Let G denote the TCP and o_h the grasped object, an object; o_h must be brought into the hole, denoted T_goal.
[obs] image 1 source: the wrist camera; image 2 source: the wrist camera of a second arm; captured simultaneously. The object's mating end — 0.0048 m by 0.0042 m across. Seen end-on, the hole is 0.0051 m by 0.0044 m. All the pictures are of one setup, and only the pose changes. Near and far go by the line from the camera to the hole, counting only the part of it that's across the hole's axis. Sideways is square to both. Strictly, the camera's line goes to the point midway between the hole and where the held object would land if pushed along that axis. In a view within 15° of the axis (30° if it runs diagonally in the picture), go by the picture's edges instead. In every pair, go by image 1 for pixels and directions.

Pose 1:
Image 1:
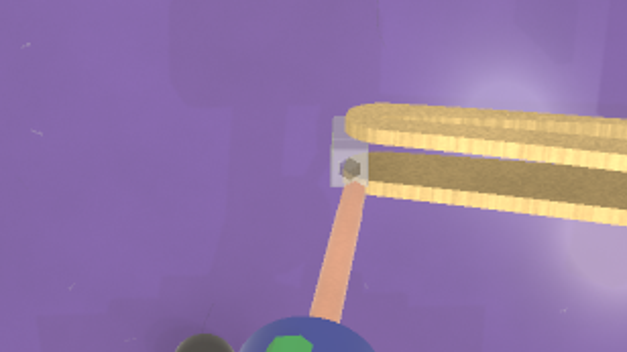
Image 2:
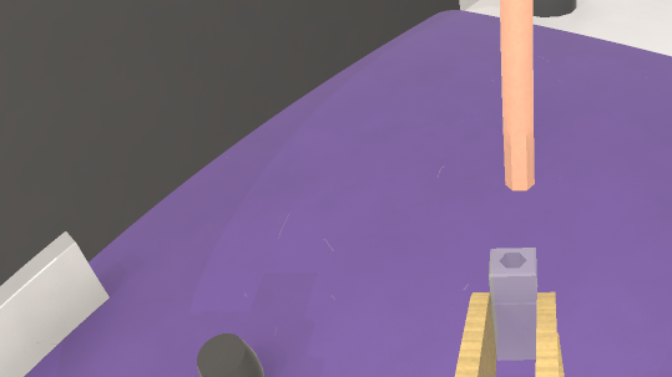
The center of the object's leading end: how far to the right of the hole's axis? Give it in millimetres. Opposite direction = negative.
1
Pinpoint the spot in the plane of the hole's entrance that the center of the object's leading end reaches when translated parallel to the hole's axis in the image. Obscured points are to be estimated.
[355, 161]
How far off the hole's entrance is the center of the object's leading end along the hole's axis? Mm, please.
17 mm

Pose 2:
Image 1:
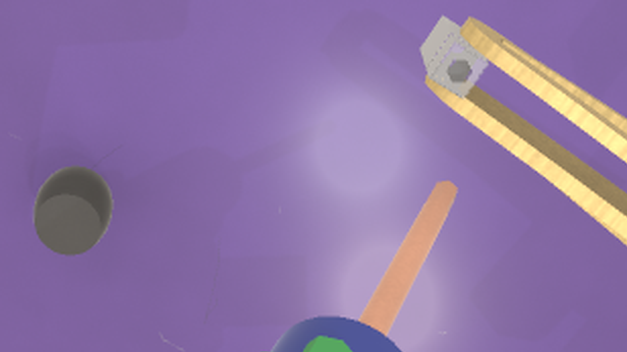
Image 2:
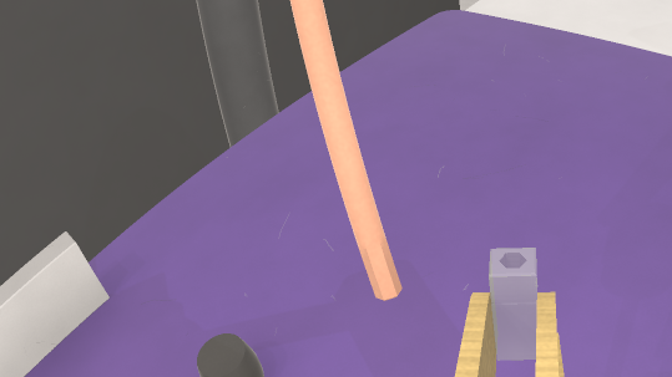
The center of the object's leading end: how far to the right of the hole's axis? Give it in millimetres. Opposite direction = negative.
-10
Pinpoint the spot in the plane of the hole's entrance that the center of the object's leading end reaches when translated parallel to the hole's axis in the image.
[445, 186]
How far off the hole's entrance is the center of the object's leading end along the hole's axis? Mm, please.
2 mm

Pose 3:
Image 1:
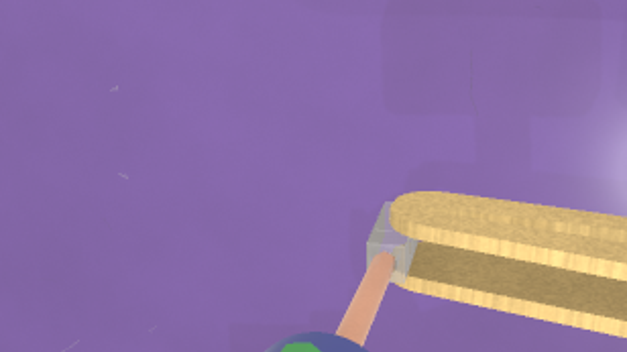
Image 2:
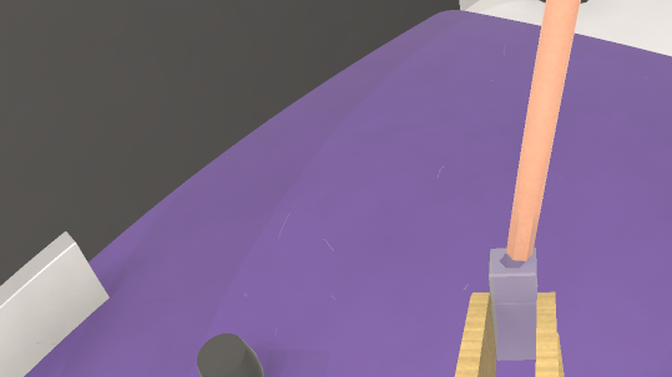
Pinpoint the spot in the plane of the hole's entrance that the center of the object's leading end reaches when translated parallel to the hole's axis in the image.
[385, 258]
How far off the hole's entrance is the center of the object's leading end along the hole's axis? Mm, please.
1 mm

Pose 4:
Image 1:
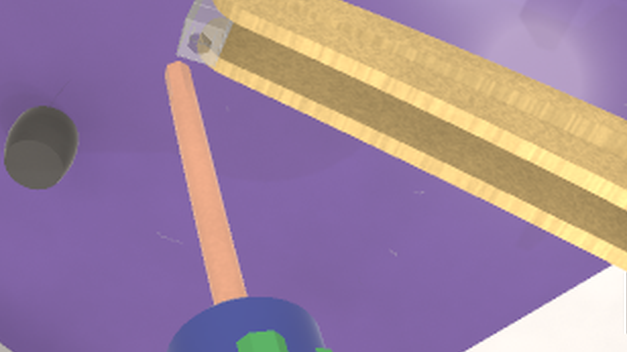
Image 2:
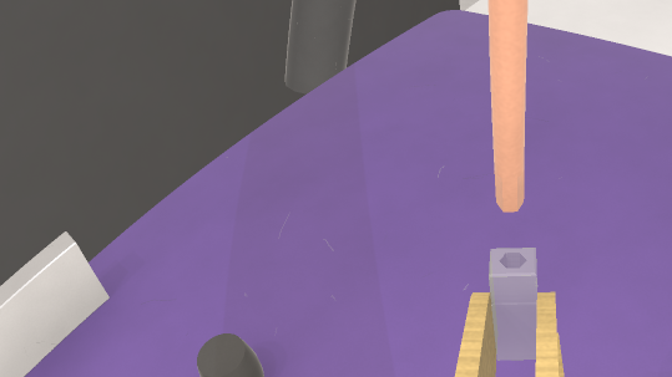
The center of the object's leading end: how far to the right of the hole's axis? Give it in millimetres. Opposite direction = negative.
-2
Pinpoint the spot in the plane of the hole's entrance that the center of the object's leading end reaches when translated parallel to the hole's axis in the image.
[190, 41]
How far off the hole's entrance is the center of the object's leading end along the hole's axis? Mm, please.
12 mm
